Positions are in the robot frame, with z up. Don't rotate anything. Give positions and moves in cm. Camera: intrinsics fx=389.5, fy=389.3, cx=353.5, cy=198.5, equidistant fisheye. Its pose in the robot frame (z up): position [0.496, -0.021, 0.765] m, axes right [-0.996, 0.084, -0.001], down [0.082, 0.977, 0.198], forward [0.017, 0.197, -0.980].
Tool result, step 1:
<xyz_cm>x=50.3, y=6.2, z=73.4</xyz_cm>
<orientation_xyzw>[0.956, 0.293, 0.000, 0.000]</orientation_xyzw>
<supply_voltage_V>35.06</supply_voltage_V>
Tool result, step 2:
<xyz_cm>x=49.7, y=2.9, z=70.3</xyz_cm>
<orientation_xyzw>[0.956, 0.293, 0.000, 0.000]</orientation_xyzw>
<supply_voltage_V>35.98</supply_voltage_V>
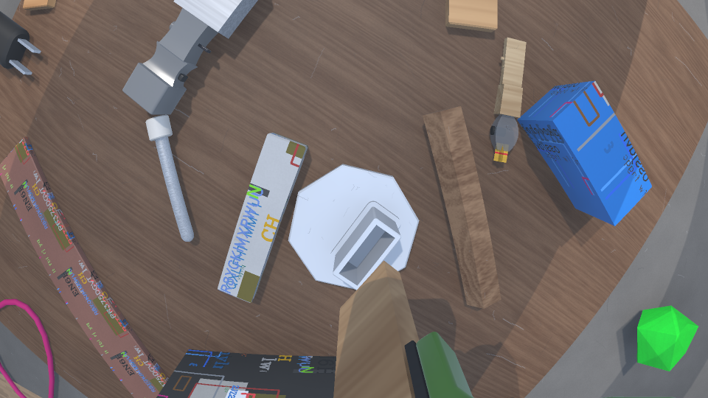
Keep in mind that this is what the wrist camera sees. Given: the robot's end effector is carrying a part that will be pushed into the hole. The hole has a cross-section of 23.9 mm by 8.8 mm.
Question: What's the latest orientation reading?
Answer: [0.956, 0.293, 0.000, 0.000]

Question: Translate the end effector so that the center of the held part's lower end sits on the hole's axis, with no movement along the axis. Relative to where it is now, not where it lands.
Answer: x=0.0, y=-0.3, z=0.0
